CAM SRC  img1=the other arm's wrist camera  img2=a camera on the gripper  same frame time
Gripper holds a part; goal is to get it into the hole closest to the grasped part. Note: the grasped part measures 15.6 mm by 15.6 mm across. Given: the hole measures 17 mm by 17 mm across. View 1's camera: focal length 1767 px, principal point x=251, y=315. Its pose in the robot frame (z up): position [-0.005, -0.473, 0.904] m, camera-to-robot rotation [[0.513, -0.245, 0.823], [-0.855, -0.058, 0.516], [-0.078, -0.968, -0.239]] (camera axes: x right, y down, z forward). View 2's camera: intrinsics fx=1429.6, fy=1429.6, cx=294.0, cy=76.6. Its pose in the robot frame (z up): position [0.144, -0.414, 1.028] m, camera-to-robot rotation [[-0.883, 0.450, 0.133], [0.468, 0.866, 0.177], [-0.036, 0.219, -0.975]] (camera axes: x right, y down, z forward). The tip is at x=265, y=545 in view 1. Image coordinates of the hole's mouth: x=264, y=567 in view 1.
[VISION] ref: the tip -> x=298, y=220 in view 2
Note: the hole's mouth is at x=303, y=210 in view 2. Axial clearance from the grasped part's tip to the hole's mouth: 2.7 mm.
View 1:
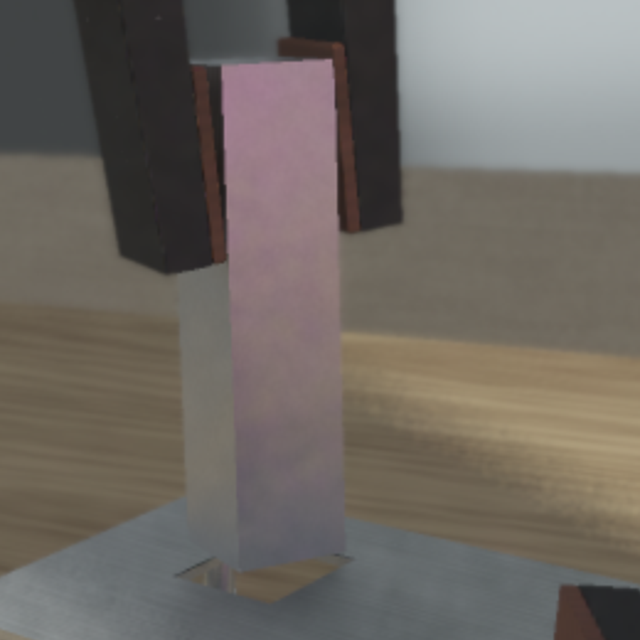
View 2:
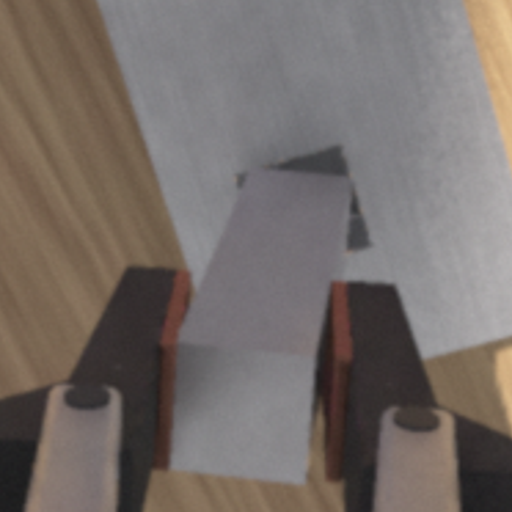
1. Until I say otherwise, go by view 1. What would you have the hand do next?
Swing the part's back end 3° to the left and 3° nearer to the camera, pivoting on its tip. Turn it 21° anticlockwise, as seen from its back end. Shift the part 1.0 mm nearer to the camera. Then slide it straight in.

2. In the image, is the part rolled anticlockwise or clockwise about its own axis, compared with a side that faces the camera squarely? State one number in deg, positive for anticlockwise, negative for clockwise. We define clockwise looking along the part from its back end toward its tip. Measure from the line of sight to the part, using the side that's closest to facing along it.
27
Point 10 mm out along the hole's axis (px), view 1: x=258, y=496
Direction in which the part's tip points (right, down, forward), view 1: [0.03, 0.98, 0.19]
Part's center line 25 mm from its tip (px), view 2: x=280, y=281
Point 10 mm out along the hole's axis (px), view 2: x=301, y=231
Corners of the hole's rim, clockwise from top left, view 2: x=235, y=175, x=340, y=145, x=371, y=245, x=268, y=274
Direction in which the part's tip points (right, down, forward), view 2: [0.10, -0.24, 0.97]
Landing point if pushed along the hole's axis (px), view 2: x=298, y=214
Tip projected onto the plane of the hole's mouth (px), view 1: x=267, y=564
